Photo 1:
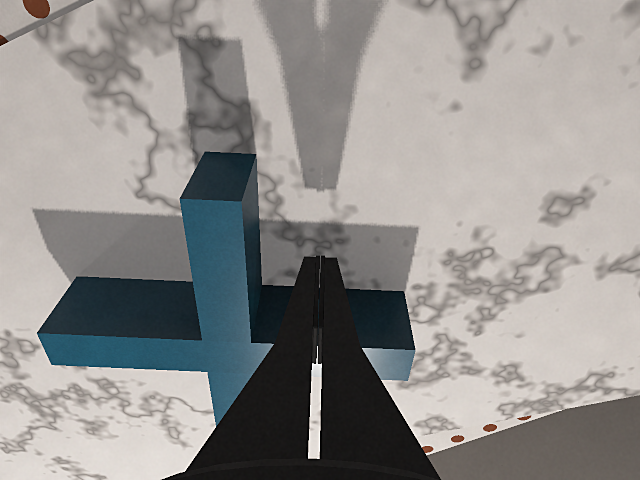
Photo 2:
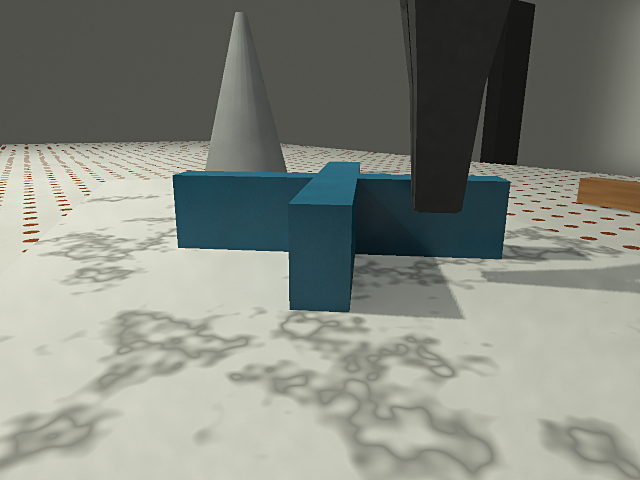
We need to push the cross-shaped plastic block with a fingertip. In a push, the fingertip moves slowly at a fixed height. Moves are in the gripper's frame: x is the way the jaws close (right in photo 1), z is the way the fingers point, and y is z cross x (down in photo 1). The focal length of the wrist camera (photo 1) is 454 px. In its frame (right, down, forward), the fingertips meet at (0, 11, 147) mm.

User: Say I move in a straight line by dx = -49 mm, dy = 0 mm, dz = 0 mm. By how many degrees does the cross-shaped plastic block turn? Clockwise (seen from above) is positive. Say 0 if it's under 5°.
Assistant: -26
